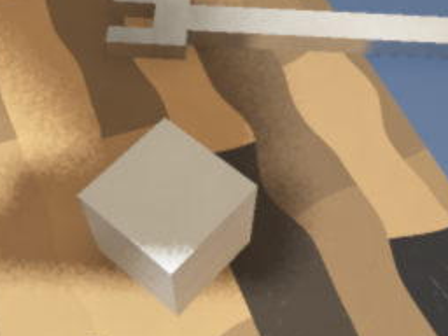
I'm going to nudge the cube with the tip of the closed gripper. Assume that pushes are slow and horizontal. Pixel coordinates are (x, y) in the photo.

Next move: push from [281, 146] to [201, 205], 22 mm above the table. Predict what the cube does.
It slides along with almost no turn.
